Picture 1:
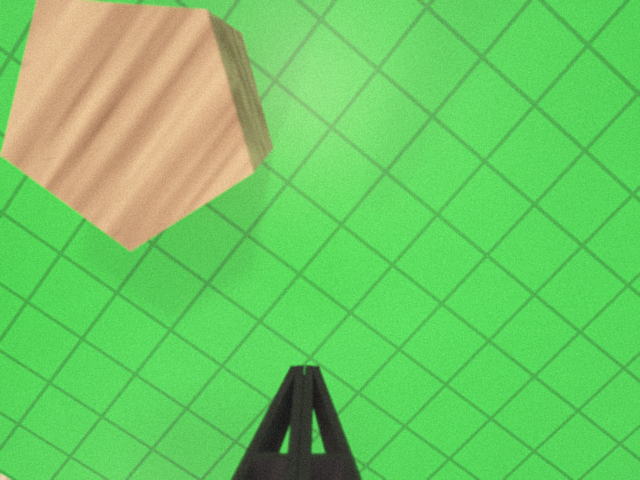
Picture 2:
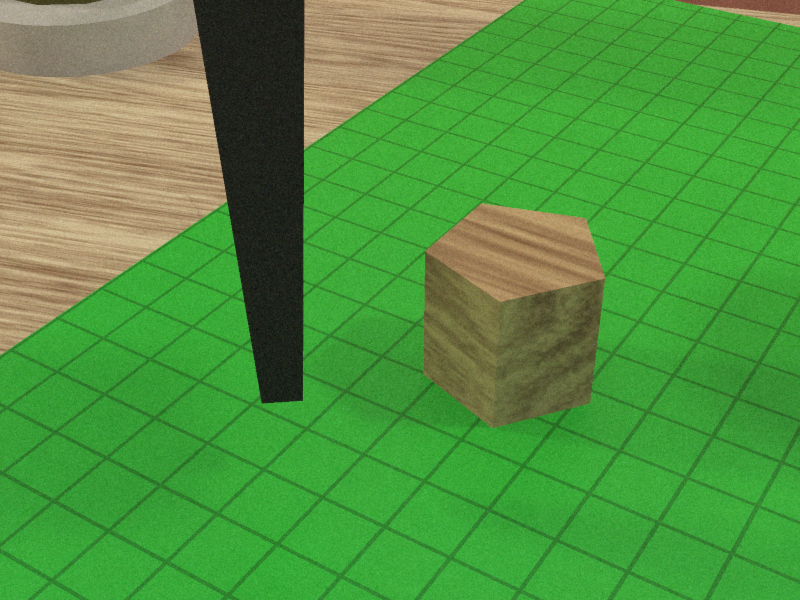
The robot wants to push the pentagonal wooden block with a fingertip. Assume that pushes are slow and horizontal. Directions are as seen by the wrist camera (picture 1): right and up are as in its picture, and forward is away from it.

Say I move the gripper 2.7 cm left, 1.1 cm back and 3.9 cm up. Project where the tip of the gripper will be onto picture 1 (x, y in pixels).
(162, 193)

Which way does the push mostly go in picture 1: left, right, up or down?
up

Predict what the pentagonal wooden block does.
It slides, and turns clockwise by about 20° (seen from above).

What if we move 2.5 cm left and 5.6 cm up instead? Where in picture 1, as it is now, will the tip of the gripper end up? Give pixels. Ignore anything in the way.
(187, 114)

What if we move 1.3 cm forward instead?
(306, 368)

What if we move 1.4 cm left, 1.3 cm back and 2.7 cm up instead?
(228, 254)
